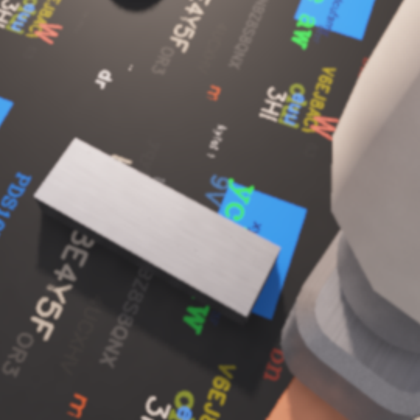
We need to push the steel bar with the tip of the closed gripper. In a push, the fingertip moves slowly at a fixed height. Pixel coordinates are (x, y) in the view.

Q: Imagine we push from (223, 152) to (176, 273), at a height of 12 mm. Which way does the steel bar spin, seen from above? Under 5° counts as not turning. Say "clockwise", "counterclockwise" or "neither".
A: clockwise
